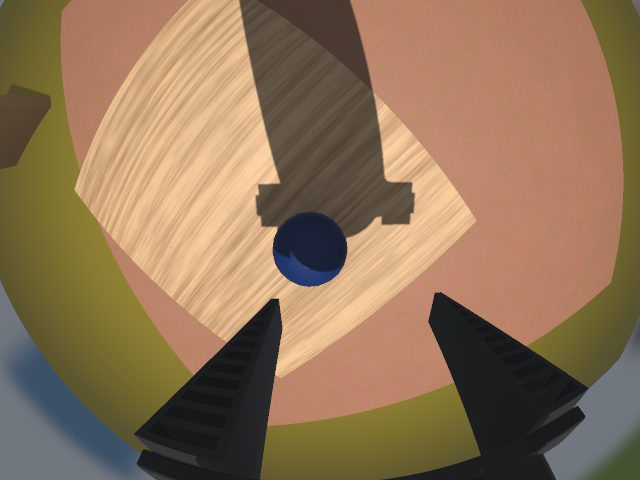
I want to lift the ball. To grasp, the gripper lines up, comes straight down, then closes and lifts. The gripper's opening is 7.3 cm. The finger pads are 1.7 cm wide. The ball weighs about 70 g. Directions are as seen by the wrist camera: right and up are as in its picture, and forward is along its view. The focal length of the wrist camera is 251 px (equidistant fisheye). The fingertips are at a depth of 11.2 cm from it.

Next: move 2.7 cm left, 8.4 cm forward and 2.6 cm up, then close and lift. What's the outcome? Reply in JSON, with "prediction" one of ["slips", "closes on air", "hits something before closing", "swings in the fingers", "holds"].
{"prediction": "holds"}

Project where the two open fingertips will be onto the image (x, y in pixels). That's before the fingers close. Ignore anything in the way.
(263, 250) and (355, 249)

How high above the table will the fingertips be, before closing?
3.8 cm

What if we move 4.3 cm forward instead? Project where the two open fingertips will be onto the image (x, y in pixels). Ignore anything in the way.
(291, 294) and (403, 291)

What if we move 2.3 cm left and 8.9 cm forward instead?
(269, 282) and (359, 280)

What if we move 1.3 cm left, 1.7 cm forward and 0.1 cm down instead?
(261, 306) and (397, 303)

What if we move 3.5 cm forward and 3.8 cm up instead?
(289, 233) and (409, 231)

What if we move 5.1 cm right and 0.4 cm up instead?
(388, 304) and (507, 291)

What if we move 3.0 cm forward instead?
(288, 299) and (410, 295)

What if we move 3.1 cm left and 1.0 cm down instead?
(220, 329) and (369, 331)

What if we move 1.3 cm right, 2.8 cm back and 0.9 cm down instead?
(306, 357) and (482, 339)
